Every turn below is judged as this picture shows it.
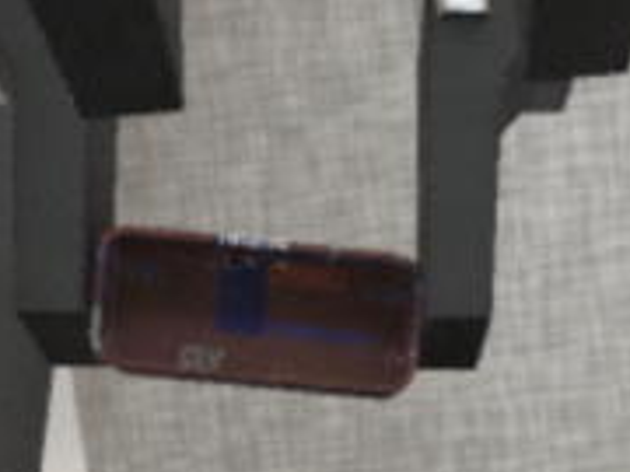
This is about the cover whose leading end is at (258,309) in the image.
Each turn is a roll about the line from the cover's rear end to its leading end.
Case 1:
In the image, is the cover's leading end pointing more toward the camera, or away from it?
Toward
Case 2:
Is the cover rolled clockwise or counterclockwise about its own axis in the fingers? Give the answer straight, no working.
Clockwise
